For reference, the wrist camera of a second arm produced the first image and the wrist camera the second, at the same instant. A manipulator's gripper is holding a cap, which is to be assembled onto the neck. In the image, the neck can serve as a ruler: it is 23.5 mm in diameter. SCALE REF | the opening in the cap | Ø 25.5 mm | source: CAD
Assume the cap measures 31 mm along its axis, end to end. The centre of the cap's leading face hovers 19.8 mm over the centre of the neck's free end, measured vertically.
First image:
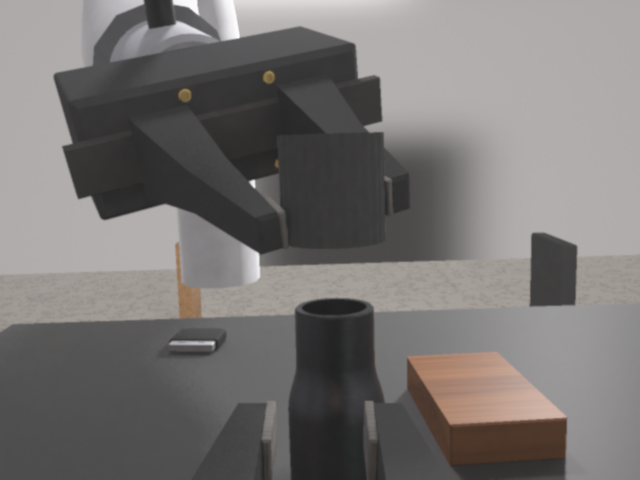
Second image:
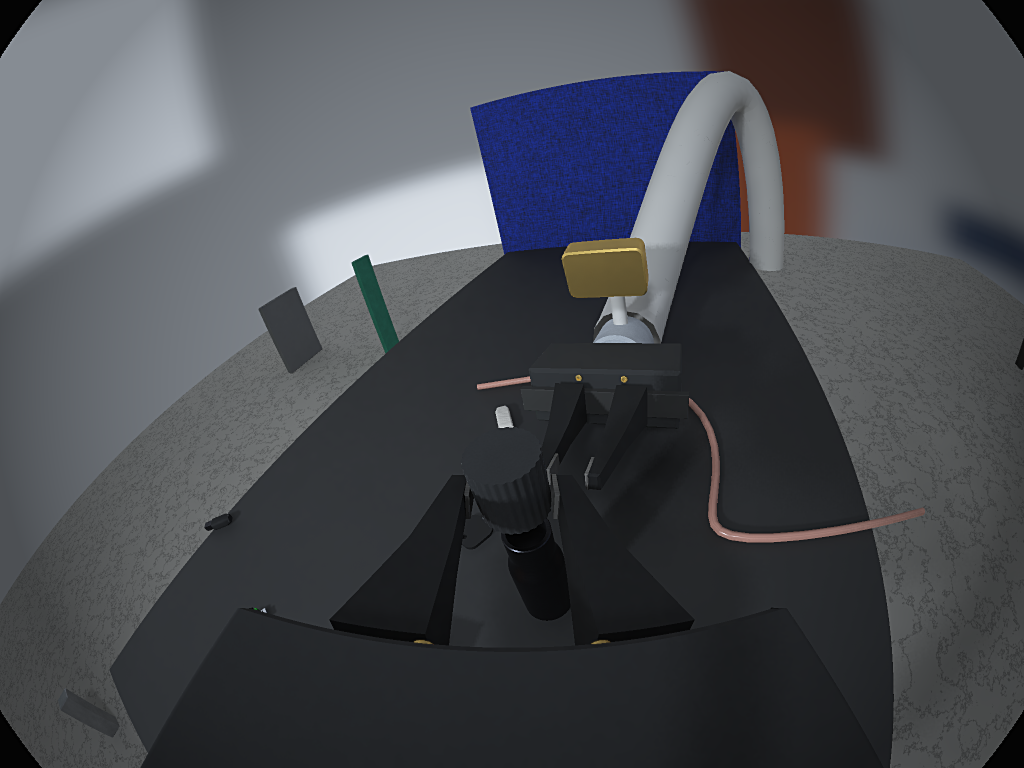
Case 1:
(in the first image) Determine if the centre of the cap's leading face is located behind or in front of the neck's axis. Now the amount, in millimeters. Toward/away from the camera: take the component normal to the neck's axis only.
0.1 mm behind
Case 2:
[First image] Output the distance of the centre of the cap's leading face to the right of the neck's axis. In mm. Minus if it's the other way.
0.3
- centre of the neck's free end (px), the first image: [334, 306]
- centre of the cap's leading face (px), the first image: [333, 240]
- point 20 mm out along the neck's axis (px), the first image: [332, 240]
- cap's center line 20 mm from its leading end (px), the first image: [331, 171]
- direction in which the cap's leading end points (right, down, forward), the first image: [0.03, 0.99, 0.15]
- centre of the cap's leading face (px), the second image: [516, 504]
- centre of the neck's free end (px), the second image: [525, 530]
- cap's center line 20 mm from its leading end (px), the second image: [506, 473]
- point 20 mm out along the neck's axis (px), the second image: [517, 504]
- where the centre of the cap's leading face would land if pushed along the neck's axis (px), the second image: [525, 530]
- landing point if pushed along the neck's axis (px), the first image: [335, 306]
